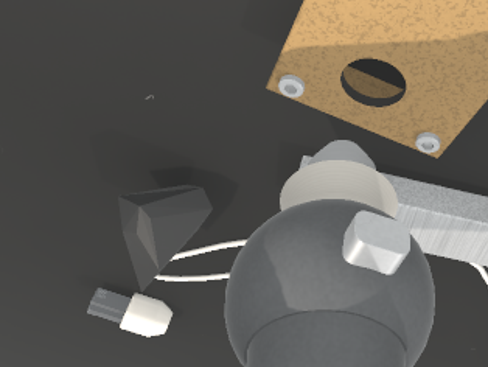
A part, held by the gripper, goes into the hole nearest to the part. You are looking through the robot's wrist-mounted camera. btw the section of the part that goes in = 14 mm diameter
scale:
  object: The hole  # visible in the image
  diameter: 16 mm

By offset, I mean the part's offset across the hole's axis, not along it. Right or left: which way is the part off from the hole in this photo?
It's off to the left.
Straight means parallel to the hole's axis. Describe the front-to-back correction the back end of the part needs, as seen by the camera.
Leaning away from the camera
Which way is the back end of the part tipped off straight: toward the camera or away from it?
The back end is tipped toward the camera.
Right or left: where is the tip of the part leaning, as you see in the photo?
left
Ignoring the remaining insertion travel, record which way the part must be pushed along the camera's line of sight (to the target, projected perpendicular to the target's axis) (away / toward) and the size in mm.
Away, 4.1 mm
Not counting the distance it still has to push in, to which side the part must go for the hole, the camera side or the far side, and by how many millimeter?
To the far side, 4.1 mm.
